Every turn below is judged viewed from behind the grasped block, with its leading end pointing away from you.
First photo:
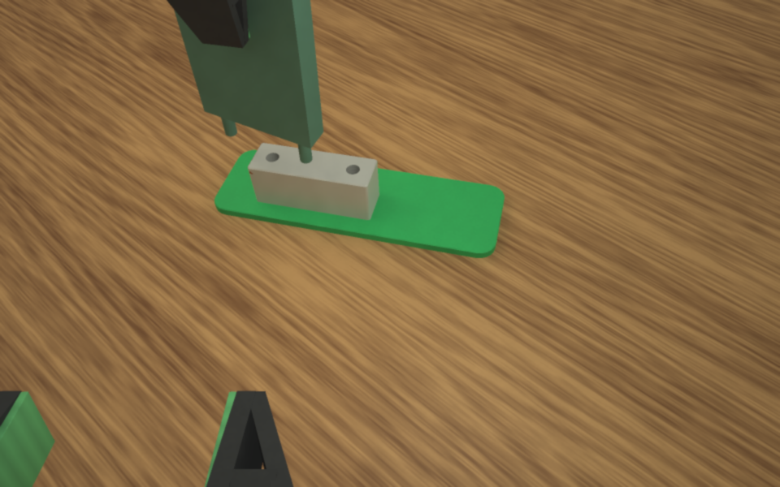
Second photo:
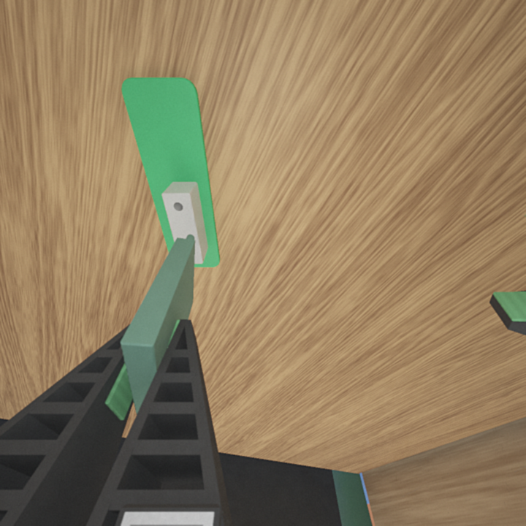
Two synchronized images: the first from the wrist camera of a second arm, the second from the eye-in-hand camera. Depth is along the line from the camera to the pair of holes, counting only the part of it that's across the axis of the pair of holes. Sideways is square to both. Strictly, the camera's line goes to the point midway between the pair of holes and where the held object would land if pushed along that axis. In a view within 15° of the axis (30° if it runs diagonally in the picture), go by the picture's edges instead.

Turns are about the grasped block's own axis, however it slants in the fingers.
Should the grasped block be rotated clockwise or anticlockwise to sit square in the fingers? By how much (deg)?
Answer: Anticlockwise, 10.5°
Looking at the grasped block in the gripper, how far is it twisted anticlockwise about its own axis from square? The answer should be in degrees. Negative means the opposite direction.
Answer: -10.5
